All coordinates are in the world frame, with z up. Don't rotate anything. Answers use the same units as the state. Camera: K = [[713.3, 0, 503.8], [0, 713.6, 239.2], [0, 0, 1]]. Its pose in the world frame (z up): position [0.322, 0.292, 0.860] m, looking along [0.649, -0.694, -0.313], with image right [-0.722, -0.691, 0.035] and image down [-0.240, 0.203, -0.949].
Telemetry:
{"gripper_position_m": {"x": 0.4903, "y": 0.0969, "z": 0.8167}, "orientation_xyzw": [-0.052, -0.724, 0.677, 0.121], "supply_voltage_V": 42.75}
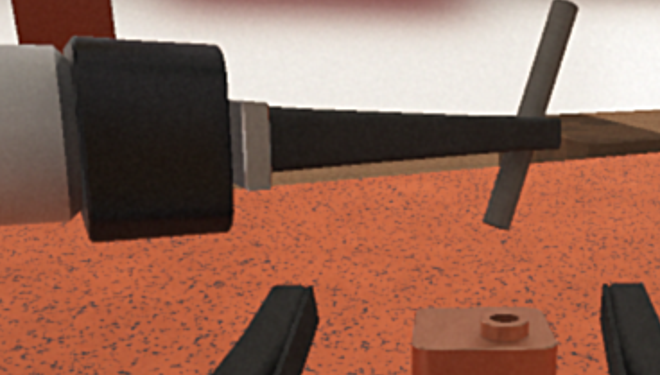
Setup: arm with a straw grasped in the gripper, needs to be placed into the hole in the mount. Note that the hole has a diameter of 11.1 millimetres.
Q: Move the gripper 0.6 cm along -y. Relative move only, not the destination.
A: {"x": 0.0000, "y": -0.0060, "z": 0.0000}
